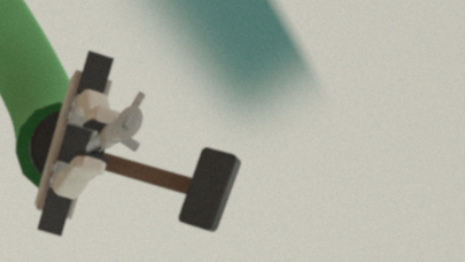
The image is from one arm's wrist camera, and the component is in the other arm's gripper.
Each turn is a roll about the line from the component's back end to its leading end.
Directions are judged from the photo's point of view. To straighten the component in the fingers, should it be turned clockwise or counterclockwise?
counterclockwise
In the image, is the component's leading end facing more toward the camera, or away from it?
toward
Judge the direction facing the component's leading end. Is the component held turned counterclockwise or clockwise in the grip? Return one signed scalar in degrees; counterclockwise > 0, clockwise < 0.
-16
